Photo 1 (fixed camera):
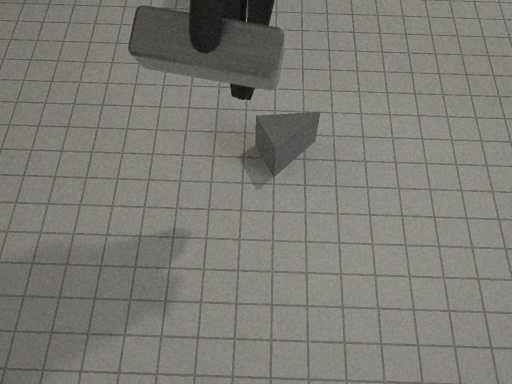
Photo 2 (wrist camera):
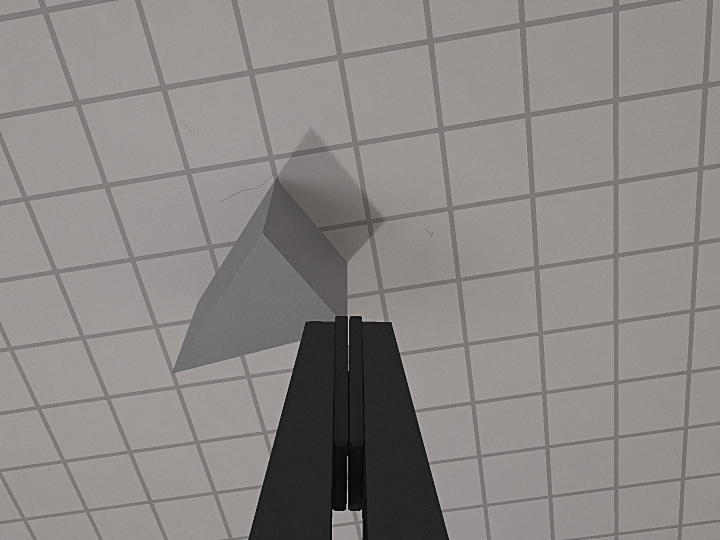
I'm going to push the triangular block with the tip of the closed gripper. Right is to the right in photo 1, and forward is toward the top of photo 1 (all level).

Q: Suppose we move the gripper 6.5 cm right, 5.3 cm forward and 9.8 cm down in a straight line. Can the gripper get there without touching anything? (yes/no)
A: no
